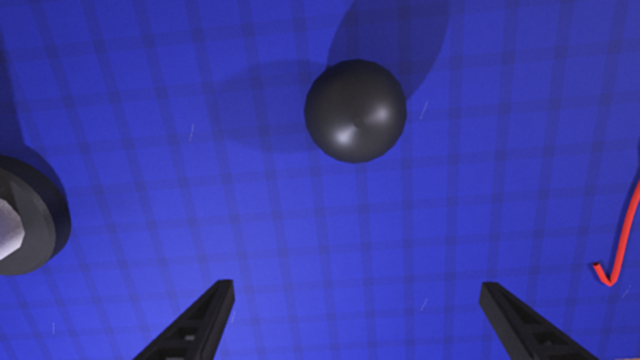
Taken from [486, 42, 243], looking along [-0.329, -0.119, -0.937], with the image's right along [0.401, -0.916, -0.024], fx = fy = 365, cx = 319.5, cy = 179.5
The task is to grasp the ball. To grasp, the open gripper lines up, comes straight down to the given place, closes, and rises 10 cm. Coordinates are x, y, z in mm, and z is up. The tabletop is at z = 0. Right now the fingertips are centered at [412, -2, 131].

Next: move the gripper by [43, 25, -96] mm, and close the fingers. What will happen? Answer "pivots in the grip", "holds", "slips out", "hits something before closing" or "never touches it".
holds

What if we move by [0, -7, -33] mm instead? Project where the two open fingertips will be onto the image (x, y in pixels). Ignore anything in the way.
[267, 250] and [466, 251]

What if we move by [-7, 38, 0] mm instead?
[128, 267] and [377, 269]
